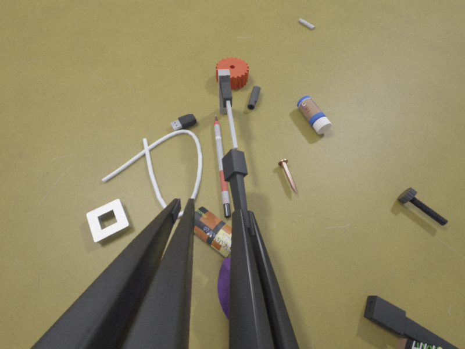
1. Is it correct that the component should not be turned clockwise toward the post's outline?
Yes
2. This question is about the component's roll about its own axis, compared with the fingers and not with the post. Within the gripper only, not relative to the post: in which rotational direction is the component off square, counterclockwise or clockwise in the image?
Counterclockwise
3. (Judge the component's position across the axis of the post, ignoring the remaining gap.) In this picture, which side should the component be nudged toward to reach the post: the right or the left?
It should be nudged toward the right.
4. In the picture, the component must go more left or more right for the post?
More right
